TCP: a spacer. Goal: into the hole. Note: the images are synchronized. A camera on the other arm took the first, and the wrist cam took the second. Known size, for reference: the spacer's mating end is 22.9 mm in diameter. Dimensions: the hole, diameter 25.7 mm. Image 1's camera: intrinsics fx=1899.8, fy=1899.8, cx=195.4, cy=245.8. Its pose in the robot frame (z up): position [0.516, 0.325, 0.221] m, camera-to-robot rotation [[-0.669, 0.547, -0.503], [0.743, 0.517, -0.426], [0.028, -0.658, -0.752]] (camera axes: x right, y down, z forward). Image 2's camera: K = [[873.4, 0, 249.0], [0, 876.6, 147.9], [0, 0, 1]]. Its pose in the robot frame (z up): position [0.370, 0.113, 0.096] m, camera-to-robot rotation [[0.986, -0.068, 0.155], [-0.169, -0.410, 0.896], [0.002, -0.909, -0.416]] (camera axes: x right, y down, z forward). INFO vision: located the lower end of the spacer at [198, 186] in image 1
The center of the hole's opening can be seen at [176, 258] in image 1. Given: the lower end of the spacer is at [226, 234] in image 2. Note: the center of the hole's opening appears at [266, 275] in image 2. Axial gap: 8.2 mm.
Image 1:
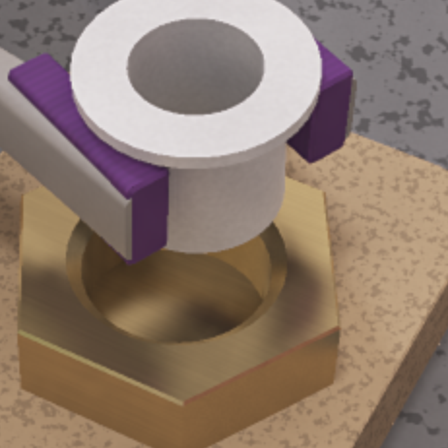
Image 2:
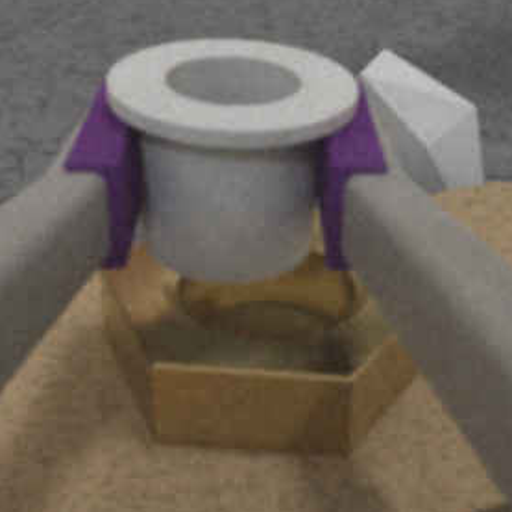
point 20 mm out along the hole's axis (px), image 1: [179, 154]
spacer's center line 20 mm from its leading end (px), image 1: [196, 79]
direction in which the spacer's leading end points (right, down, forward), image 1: [0.01, 0.65, 0.76]
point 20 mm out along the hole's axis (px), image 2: [267, 147]
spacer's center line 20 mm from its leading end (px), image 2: [232, 97]
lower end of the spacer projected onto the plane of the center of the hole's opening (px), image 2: [227, 286]
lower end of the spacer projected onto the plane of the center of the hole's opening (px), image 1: [196, 228]
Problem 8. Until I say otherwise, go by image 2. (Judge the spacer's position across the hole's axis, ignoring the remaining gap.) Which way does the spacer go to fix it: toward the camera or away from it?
Away from the camera, 2.6 mm.
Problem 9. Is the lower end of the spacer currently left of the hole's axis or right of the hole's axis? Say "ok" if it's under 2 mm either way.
left
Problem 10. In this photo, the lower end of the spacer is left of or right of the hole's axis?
left
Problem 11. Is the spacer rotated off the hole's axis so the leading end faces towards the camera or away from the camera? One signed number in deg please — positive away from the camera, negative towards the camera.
0.8
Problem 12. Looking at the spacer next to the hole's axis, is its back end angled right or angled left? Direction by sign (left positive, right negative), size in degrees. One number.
-2.5
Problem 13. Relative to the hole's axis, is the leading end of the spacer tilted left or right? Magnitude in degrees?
left, 2.5 degrees
